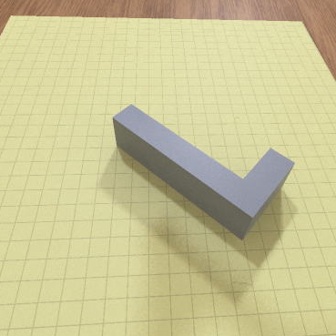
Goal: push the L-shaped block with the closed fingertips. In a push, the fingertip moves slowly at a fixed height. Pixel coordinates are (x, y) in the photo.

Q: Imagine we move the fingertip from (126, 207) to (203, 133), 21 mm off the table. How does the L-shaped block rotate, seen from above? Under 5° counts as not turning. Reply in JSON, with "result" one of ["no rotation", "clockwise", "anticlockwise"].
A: {"result": "clockwise"}
